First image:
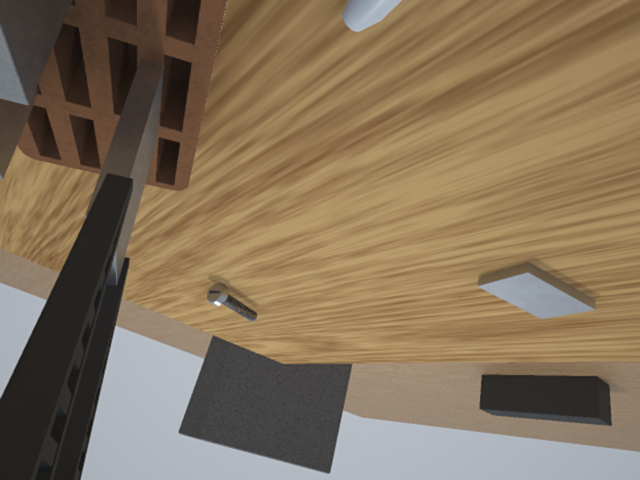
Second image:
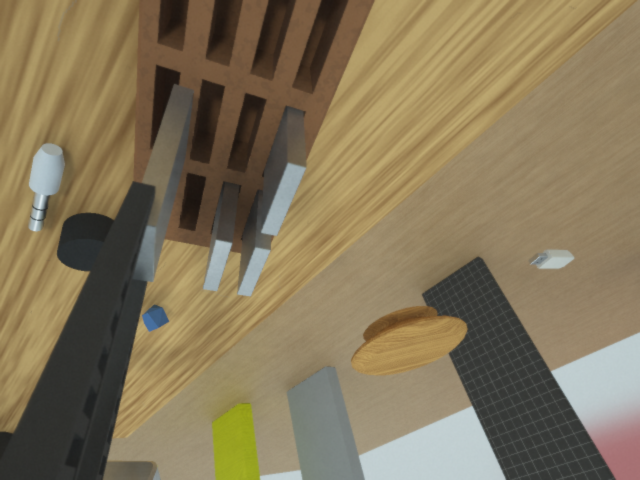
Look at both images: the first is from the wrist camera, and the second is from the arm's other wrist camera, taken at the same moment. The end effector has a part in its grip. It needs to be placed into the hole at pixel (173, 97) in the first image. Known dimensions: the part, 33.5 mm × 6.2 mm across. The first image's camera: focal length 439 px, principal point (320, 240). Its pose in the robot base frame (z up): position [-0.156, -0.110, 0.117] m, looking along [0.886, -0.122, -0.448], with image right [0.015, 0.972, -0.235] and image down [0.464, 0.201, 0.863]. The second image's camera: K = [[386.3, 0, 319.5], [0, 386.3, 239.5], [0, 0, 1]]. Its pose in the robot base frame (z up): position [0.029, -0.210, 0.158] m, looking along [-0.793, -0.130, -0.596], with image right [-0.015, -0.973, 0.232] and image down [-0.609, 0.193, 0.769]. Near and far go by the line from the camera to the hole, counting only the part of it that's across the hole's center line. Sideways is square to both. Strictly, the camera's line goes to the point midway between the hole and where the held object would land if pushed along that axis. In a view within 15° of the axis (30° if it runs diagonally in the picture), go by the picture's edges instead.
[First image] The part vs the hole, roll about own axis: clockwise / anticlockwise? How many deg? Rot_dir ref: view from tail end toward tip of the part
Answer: 0.0 degrees

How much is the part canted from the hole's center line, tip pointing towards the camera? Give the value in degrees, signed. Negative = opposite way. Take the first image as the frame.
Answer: -9.7

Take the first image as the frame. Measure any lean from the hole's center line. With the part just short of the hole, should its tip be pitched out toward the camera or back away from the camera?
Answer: Out toward the camera

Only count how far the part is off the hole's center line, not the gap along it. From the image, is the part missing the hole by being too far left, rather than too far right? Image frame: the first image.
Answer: Yes

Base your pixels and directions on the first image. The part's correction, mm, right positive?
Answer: 6 mm
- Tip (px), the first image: (149, 105)
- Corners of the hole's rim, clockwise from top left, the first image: (163, 54), (191, 63), (181, 131), (159, 125)
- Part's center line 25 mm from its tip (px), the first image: (130, 165)
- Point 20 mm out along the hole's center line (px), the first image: (161, 149)
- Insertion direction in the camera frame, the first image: [0.06, -0.92, 0.40]
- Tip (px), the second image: (180, 124)
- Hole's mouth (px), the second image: (164, 114)
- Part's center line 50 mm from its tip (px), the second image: (146, 242)
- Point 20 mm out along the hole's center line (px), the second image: (151, 146)
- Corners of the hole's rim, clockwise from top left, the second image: (155, 64), (180, 72), (170, 154), (150, 149)
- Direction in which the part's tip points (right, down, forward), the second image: [0.00, -0.84, 0.54]
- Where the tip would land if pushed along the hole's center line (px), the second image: (182, 117)
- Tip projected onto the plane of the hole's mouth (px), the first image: (152, 93)
